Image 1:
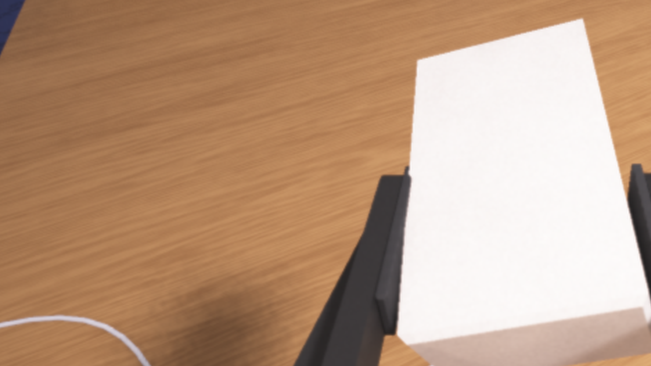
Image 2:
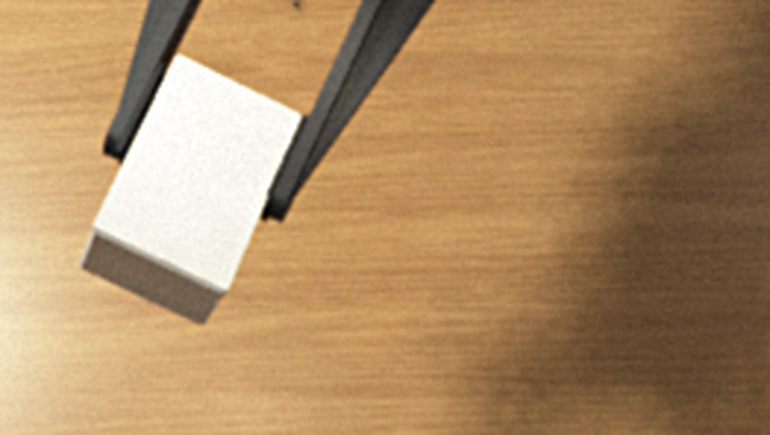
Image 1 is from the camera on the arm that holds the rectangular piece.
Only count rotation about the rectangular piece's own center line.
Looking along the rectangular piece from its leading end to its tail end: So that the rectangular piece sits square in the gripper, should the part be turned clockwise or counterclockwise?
counterclockwise

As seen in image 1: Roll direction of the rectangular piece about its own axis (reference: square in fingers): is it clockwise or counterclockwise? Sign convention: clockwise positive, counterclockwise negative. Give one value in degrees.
-14.0

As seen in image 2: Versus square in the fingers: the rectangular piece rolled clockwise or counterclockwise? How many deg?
clockwise, 14.0°

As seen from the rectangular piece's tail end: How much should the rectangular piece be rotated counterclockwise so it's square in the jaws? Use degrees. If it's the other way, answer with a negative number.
-14.0
